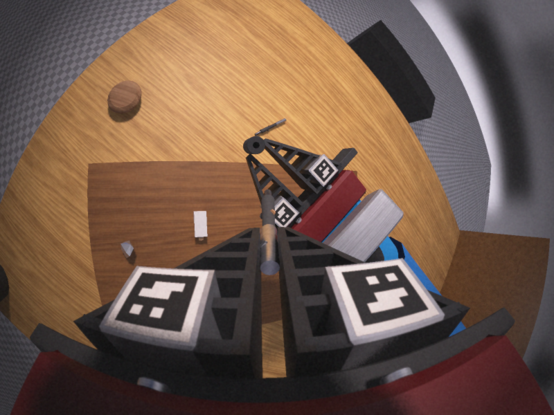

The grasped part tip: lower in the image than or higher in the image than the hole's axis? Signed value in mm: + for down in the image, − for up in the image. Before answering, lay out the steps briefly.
Tip at (267, 192), hole at (256, 145)
Gap along the axis ≈ 27.7 mm
Pushed straight in, it lands at (258, 185)
Its miss has a component of 40.6 px down in the image
Scale that way ≈ 1.47 px/mm
Offset = 40.6 / 1.47 = 27.6 mm
Final answer: 27.6
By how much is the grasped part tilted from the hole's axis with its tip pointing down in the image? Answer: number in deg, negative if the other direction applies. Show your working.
Tip at (267, 192)
50 mm back along its center line: (269, 241)
If it were straight, that would be at (300, 217)
The difference has a component of 23.1 px down in the image
At about 2.63 px/mm, that's 23.1 / 2.63 = 8.8 mm
Its tail end leans asin(8.8 / 50) = 10° that way, so its tip points up in the image
Final answer: -10
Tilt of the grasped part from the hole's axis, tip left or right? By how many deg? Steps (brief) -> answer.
Tip at (267, 192)
50 mm back along its center line: (269, 241)
If it were straight, that would be at (300, 217)
The difference has a component of 29.5 px left
At about 2.7 px/mm, that's 29.5 / 2.7 = 10.9 mm
Its tail end leans asin(10.9 / 50) = 13° that way, so its tip points right
Final answer: 13 degrees right
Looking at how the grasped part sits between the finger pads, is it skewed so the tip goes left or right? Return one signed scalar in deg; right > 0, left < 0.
0
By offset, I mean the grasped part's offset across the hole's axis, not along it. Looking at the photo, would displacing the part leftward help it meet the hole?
Yes
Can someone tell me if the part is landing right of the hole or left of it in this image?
It's landing right of it.
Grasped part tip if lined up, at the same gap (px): (265, 143)
